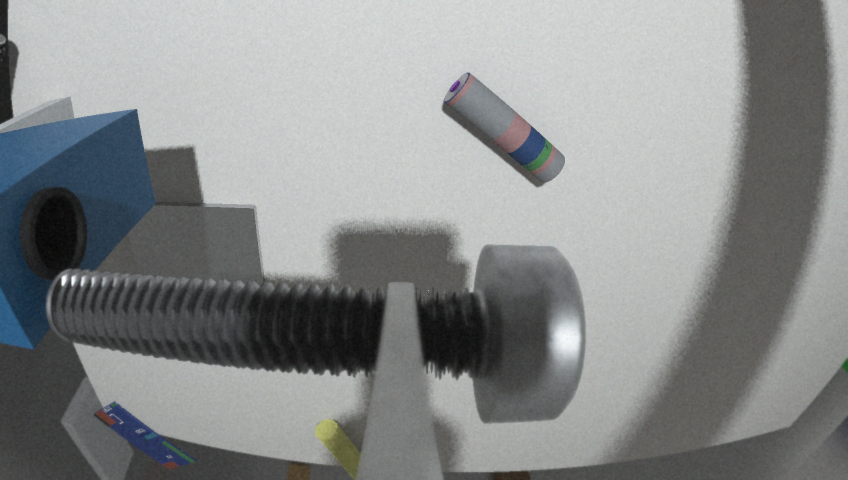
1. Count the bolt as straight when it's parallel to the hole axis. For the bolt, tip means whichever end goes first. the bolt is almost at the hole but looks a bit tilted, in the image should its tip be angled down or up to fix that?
its tip should be angled down.
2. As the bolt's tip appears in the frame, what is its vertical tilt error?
Tip tilted up
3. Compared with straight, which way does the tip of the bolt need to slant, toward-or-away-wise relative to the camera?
Toward the camera
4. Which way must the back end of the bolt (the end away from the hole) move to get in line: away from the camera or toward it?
Away from the camera
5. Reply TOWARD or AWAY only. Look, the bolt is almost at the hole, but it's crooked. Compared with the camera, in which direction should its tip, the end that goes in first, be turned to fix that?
TOWARD
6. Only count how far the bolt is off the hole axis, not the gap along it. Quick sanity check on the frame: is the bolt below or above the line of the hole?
Below
